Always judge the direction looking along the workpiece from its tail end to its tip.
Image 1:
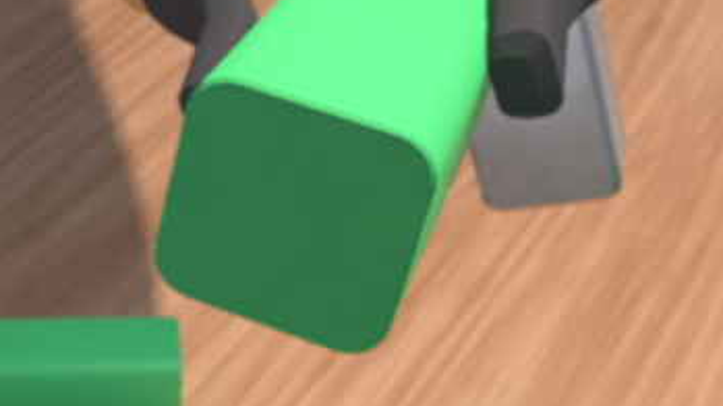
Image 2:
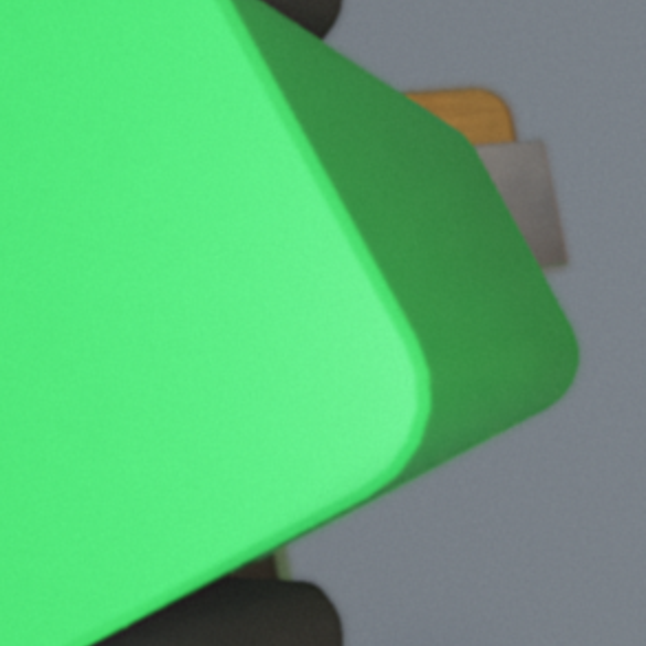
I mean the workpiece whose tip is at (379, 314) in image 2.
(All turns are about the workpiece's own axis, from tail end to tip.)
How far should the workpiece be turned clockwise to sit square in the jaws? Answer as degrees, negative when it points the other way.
28
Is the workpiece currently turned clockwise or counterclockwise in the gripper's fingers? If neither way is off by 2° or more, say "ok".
counterclockwise
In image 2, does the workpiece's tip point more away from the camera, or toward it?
away
